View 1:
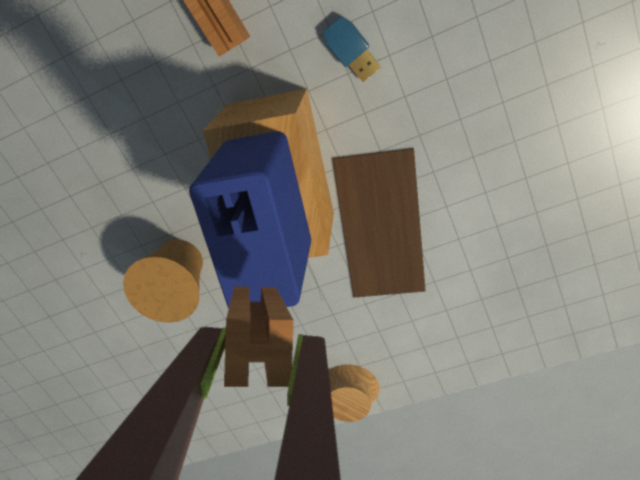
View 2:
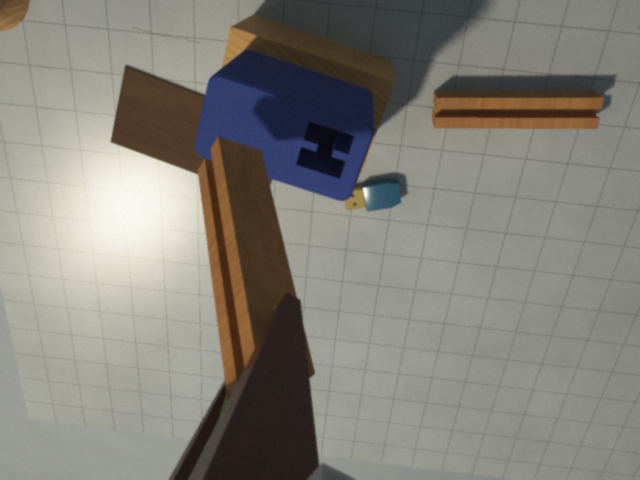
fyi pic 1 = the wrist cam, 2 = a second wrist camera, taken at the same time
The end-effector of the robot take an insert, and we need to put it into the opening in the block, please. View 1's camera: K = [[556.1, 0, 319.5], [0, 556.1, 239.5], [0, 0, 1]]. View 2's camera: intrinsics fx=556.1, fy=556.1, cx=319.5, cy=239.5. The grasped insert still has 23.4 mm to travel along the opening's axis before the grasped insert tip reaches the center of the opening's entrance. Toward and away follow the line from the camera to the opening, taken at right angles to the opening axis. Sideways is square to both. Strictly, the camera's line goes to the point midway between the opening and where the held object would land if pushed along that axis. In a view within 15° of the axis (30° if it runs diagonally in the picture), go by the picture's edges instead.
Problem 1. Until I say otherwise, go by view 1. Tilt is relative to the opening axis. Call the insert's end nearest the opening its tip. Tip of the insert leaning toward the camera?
No

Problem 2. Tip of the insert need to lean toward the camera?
Yes

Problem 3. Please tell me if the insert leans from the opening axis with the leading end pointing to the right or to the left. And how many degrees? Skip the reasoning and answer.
1° left

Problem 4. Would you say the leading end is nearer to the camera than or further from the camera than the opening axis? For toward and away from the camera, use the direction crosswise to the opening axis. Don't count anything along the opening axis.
Further

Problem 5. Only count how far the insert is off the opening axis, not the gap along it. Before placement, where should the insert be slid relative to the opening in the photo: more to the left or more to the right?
It should be slid more to the left.

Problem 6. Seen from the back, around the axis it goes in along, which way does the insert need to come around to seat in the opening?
Counterclockwise

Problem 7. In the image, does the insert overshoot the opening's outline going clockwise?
Yes.

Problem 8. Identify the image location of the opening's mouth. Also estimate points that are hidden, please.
x=232, y=214

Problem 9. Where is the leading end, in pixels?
x=254, y=307

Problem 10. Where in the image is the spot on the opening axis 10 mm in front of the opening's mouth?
x=226, y=225

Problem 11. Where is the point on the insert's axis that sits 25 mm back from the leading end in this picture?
x=255, y=317

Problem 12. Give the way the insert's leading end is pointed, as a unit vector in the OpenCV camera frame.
[-0.13, -0.01, 0.99]

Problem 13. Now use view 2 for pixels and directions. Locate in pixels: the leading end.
x=229, y=160

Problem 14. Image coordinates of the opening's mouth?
x=324, y=150

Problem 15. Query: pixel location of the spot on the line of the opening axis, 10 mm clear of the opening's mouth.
x=322, y=159

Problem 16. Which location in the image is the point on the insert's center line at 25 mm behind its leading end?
x=239, y=214

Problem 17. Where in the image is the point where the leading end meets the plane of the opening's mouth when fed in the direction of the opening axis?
x=243, y=139

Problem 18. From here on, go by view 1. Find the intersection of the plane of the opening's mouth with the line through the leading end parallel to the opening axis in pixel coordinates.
x=264, y=276
